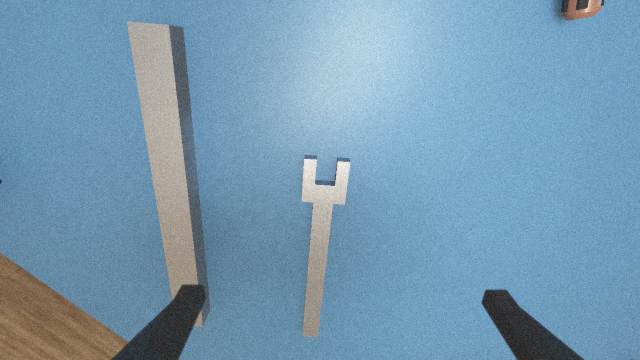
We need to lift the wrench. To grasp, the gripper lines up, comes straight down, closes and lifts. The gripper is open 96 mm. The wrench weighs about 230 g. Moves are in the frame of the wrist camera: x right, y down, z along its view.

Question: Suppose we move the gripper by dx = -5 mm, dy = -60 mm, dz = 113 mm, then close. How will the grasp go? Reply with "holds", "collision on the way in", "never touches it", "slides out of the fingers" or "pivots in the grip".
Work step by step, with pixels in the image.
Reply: Open fingertips: [258, 150] and [390, 152]
Their height above the table: 8 mm
Way in: clear.
Between the pads: nothing. They close 4 mm to the side of it.
Answer: never touches it
